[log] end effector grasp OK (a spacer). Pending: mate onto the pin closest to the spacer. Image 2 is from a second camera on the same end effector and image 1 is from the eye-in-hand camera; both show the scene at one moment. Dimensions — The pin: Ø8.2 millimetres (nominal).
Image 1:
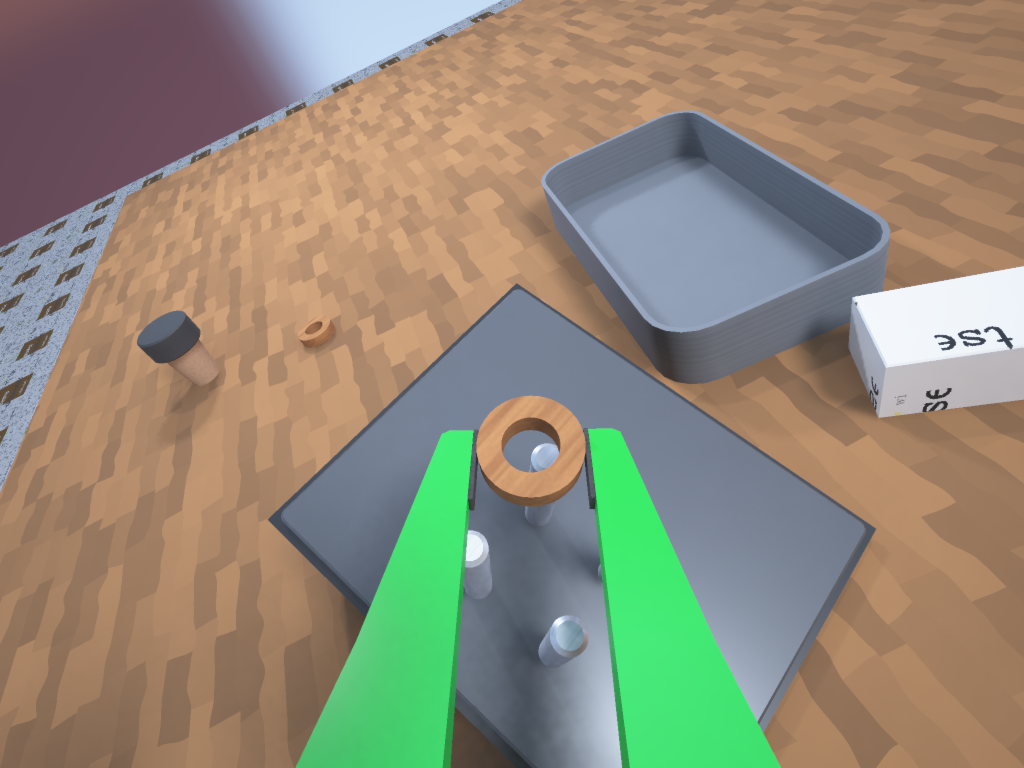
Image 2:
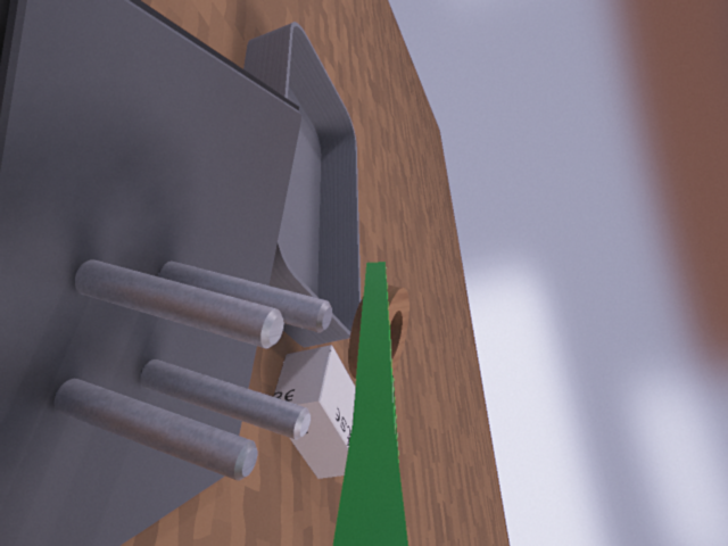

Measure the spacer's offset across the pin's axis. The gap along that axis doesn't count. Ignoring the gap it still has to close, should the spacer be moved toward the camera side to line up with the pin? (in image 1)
No
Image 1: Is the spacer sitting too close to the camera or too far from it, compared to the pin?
Too close
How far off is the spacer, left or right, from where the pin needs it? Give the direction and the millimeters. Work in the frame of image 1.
3.9 mm left
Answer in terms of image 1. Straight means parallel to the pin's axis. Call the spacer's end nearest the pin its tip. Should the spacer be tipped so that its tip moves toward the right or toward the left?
Its tip should move toward the left.
